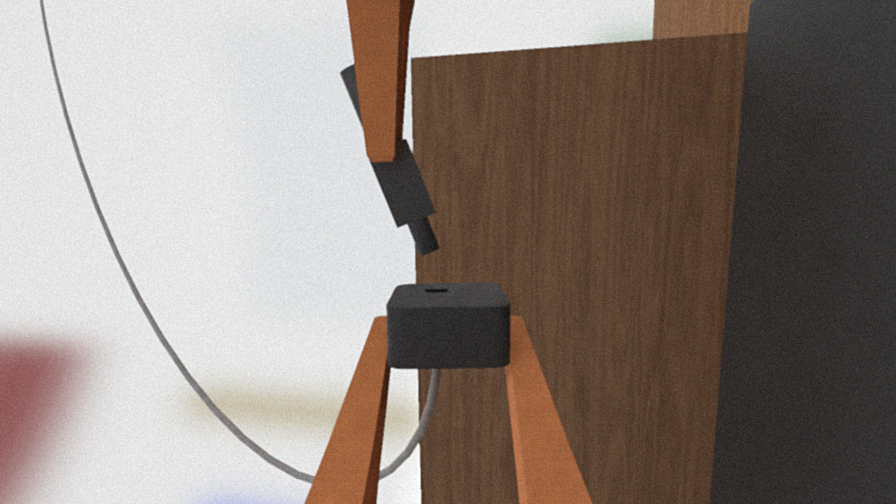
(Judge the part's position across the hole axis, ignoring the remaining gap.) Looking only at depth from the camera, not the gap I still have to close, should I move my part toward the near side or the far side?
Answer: Toward the near side.
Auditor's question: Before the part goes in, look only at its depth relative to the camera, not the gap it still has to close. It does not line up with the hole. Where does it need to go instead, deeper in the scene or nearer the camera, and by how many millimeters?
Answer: Nearer the camera, 3.5 mm
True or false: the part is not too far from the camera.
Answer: False
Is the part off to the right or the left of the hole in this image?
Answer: The left
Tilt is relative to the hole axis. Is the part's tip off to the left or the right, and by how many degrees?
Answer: The right, 21°
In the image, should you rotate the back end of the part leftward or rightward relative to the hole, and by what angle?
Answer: Rightward, 21°
